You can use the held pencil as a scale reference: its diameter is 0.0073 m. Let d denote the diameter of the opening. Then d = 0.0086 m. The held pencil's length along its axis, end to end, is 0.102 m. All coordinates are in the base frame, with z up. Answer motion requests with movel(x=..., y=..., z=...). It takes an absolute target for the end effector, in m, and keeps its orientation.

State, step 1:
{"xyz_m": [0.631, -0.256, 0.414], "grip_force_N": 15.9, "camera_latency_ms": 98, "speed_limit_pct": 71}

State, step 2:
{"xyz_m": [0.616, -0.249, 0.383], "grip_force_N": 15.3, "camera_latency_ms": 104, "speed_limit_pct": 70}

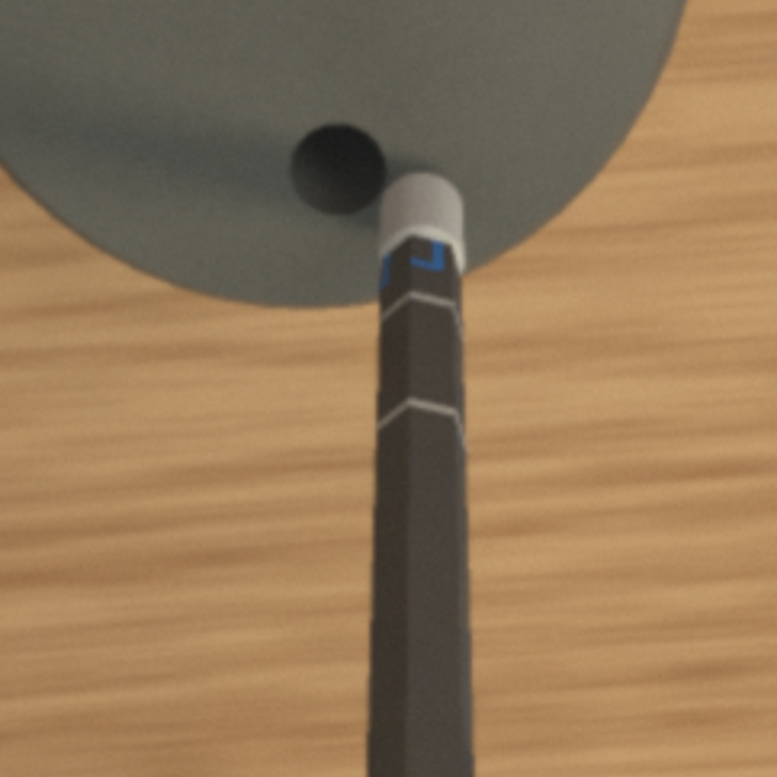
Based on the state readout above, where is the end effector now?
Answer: [0.616, -0.249, 0.383]
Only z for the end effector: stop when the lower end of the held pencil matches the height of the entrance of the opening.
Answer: movel(x=0.616, y=-0.249, z=0.383)
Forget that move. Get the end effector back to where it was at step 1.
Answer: movel(x=0.631, y=-0.256, z=0.414)
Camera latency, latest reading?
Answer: 104 ms
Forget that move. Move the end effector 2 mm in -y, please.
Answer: movel(x=0.616, y=-0.251, z=0.383)
